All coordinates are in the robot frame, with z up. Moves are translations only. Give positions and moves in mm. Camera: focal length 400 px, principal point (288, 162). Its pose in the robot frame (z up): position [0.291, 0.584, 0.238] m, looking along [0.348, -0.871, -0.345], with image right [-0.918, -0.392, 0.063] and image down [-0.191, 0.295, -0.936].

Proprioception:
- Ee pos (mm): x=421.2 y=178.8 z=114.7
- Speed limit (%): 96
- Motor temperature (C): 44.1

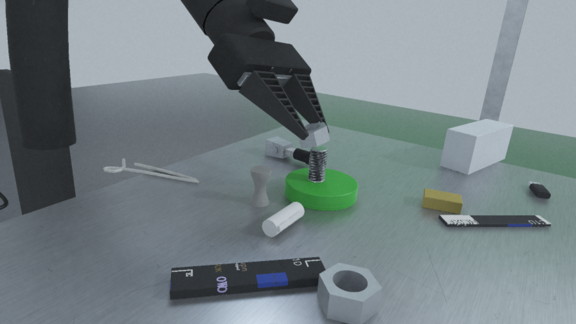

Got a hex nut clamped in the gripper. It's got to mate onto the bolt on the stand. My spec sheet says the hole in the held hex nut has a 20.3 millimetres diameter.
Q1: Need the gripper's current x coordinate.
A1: 421.2
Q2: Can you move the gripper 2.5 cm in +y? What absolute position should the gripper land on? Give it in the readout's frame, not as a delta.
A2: x=421.2 y=203.8 z=114.7
